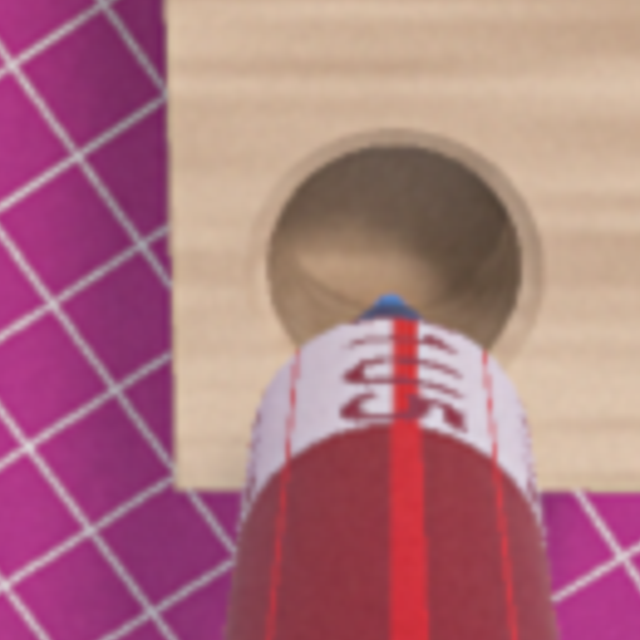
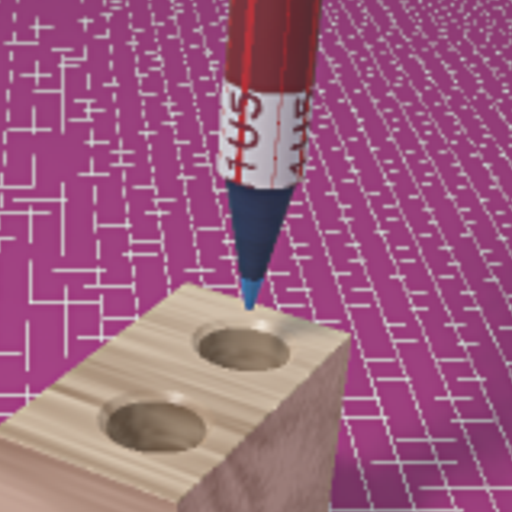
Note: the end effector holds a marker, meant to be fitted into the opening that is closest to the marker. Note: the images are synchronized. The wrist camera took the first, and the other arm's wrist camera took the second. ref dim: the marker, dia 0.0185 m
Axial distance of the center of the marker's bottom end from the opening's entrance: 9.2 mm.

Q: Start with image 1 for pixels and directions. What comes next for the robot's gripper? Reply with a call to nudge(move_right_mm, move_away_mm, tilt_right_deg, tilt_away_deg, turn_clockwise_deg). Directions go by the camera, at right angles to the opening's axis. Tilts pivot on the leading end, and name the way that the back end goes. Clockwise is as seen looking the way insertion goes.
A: nudge(0.3, 0.2, 0, 0, 0)
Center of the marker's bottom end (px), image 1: (390, 305)
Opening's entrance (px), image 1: (394, 275)
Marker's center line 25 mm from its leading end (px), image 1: (390, 412)
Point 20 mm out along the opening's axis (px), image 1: (394, 351)
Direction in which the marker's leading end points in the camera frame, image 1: [0.00, -0.30, 0.95]
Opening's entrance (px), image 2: (245, 343)
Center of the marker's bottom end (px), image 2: (249, 308)
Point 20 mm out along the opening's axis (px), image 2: (252, 263)
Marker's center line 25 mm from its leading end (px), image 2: (258, 204)
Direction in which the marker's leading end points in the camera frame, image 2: [-0.05, 0.81, 0.58]
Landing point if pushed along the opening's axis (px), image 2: (245, 344)
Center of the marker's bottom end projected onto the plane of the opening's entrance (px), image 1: (390, 272)
